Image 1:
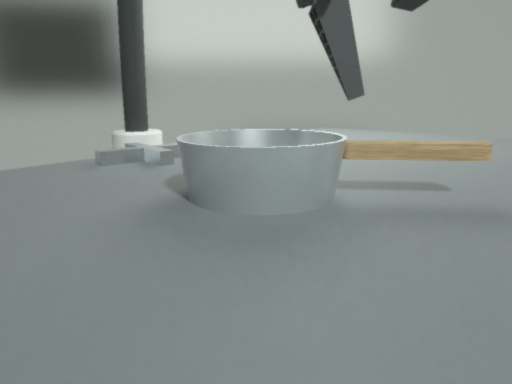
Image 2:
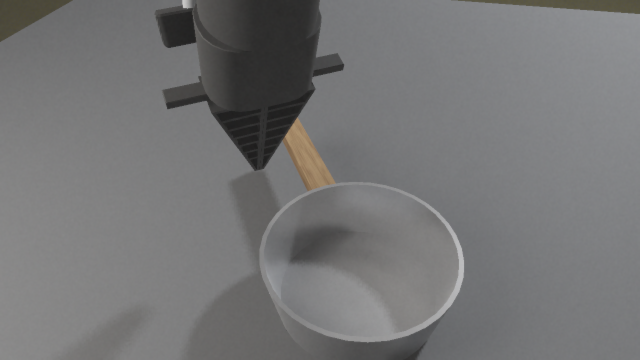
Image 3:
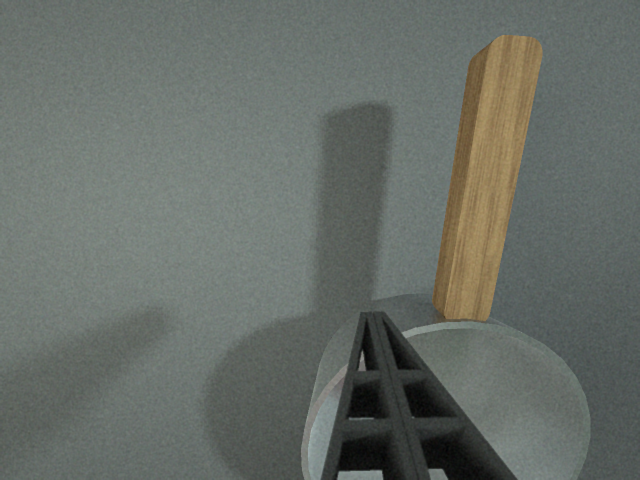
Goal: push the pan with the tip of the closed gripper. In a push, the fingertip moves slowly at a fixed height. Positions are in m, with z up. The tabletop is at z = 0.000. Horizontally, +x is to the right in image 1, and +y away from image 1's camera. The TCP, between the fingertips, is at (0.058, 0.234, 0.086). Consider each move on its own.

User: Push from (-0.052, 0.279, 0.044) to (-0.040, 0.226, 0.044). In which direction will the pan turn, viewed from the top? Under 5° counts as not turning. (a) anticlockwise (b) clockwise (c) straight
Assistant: c

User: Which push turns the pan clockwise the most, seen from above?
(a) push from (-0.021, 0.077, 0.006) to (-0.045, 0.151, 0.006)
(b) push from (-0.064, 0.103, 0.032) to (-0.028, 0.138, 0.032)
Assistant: (a)

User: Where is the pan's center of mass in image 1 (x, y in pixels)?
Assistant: (269, 174)

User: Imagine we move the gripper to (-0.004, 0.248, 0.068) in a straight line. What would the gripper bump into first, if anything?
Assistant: Nothing

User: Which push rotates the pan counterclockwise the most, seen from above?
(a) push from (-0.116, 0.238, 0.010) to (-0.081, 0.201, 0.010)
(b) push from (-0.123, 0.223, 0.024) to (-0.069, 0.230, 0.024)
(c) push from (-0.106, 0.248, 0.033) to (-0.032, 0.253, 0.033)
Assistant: (a)
